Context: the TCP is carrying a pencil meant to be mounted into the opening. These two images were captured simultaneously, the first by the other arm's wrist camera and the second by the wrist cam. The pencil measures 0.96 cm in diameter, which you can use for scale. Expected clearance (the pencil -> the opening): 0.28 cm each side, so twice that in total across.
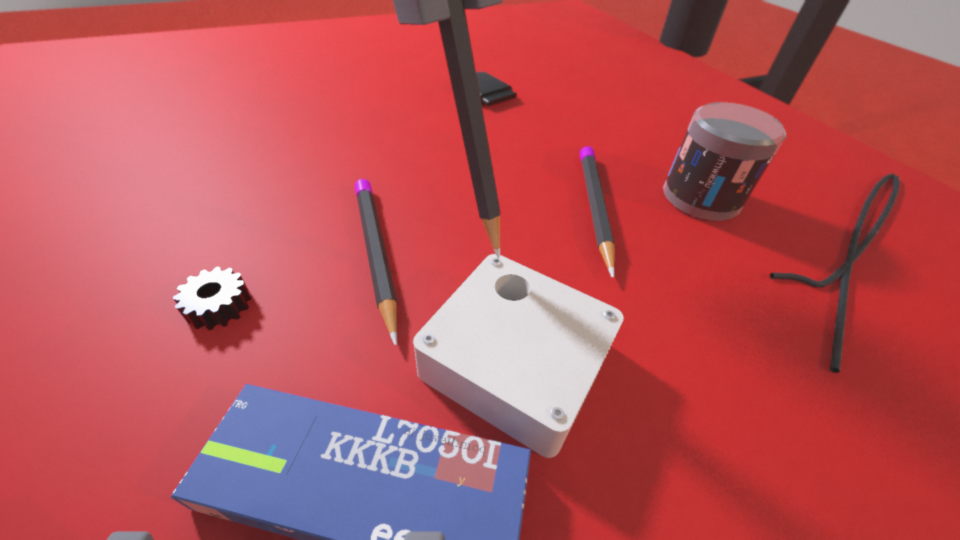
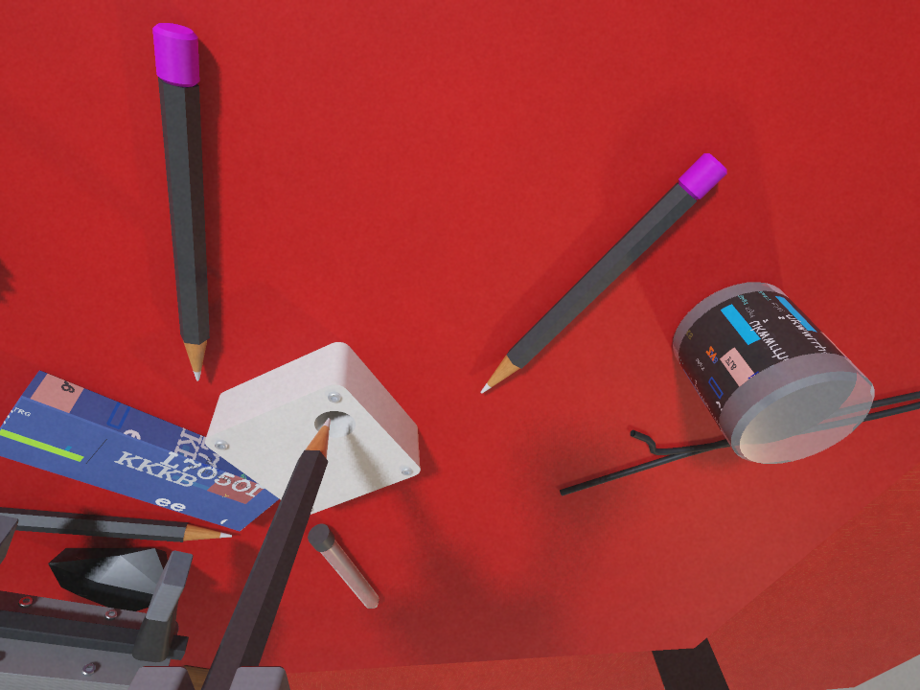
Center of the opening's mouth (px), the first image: (512, 287)
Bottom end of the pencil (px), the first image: (498, 258)
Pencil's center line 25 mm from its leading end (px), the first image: (488, 207)
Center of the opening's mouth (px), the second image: (335, 424)
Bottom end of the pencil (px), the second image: (328, 419)
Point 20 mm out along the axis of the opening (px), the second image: (331, 468)
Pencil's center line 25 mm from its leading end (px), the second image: (310, 466)
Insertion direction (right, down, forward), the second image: [-0.11, -0.66, 0.74]
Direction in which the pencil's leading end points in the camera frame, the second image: [0.00, -0.46, 0.89]
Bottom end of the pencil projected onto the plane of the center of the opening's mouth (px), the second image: (330, 403)
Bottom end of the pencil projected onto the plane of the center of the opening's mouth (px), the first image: (497, 270)
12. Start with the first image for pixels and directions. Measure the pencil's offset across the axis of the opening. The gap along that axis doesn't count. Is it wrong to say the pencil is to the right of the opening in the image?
Yes
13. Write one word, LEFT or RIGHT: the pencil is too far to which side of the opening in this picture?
LEFT
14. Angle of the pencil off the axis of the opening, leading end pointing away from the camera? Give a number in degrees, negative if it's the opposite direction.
-7.0
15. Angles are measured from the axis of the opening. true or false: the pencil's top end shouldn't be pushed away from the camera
true
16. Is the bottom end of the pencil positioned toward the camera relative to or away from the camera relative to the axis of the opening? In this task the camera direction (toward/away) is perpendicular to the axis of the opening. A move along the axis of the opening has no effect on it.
Away
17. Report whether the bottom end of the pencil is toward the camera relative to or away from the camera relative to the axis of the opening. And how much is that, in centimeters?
0.90 cm away
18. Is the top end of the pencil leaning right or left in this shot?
Left.
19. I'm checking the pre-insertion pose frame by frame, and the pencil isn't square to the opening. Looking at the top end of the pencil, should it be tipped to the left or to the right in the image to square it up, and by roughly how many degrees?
To the right, about 13.7°
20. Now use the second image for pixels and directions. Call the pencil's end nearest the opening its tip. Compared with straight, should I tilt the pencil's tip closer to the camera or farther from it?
Closer to the camera.
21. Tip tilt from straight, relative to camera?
12.6° away from the camera.
